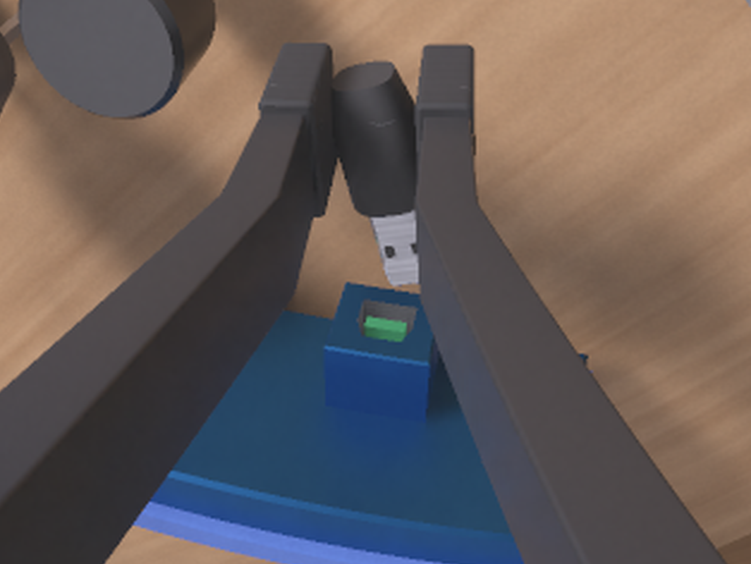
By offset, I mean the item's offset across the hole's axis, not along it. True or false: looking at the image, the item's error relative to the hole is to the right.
True
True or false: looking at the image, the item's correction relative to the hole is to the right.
False
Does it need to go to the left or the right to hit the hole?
left
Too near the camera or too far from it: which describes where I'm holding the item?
Too near the camera.
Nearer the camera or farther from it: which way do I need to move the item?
Farther from it.
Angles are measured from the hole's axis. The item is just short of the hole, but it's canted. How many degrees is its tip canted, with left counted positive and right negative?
-15°
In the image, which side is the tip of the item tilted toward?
Right
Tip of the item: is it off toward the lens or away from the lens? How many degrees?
Toward the lens, 8°
